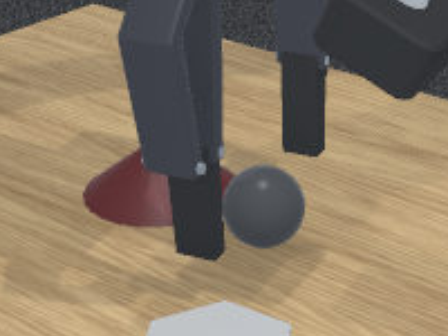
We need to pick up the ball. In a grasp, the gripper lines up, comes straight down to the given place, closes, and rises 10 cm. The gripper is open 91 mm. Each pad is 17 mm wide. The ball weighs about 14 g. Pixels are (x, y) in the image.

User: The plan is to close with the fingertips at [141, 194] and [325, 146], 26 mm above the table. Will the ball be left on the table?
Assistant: Yes
